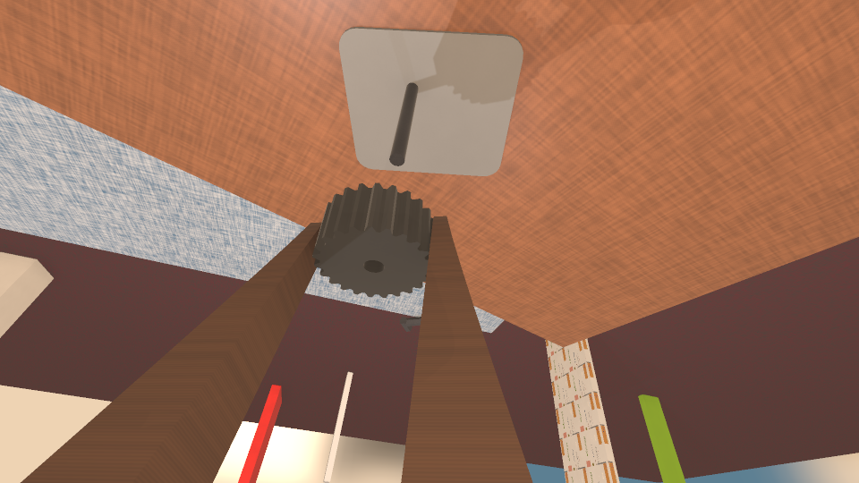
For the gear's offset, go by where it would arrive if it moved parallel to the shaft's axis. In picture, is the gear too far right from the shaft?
No

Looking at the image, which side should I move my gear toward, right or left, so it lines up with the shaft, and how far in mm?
Right, 1.0 mm

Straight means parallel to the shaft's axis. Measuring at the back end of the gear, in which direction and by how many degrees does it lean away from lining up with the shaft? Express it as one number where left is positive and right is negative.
-3°

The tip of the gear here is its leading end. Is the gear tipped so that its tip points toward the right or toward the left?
Its tip points toward the left.
